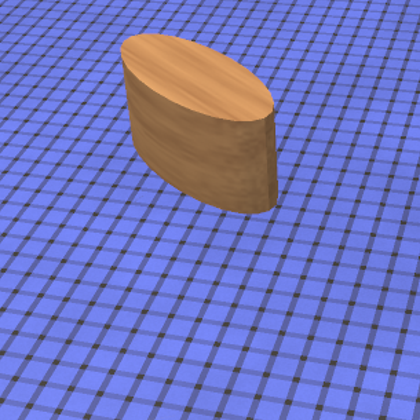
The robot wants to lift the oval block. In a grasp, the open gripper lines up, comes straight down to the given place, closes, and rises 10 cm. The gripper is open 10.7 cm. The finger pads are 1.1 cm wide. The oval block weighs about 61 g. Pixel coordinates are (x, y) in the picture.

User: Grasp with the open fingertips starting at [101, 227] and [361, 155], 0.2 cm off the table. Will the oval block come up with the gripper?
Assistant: Yes.
